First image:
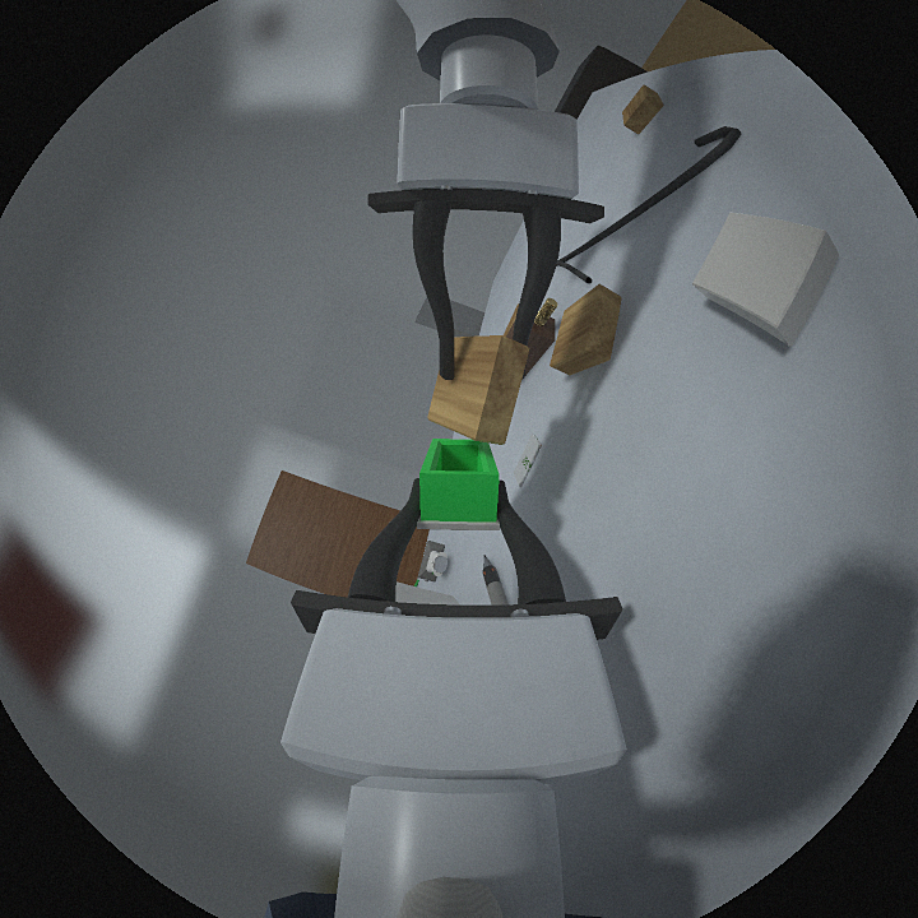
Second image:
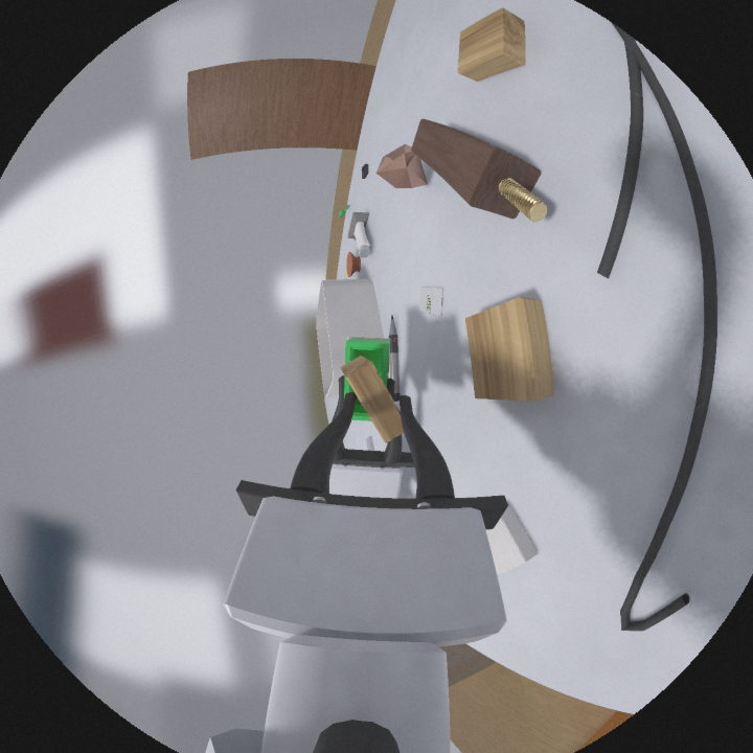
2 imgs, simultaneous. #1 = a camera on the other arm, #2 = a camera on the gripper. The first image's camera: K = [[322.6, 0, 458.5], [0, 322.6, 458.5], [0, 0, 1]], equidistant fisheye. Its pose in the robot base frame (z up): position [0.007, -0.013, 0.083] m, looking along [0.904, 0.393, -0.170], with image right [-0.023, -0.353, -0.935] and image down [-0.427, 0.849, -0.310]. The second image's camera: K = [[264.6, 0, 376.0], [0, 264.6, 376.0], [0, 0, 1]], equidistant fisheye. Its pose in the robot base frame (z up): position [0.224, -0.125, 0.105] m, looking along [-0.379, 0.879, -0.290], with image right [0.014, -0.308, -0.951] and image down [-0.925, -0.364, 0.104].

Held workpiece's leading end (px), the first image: (462, 431)
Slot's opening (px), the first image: (459, 453)
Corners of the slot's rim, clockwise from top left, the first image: (441, 441), (478, 441), (484, 469), (434, 468)
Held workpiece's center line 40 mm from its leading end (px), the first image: (483, 348)
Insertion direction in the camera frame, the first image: [-0.02, 0.96, 0.29]
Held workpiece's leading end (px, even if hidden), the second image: (365, 388)
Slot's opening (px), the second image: (365, 383)
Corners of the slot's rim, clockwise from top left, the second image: (353, 349), (381, 351), (377, 414), (351, 413)
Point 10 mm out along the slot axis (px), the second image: (364, 387)
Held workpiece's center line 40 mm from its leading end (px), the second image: (378, 403)
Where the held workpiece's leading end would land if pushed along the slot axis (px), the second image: (366, 384)
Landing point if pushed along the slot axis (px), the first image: (461, 453)

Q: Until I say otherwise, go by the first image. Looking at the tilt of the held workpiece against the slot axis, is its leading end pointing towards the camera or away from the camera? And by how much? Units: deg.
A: Towards, 6°

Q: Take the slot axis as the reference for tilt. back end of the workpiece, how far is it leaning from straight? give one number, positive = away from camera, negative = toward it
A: +6°

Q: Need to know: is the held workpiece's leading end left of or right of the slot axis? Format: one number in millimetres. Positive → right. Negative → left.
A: 1

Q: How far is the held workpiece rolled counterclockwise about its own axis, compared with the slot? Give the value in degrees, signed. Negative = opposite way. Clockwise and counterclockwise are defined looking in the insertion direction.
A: 31

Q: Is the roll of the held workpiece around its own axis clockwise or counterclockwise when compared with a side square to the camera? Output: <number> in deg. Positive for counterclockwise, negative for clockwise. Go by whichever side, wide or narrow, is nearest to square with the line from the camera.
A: 34

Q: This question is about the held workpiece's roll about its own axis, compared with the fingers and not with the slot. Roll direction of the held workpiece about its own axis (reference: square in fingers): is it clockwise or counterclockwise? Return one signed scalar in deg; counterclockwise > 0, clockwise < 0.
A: 32

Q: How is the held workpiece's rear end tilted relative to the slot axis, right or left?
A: Right

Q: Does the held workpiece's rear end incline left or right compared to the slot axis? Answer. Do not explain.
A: Right

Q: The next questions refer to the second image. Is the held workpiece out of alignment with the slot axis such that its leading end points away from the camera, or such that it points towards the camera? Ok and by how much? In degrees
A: Away, 8°
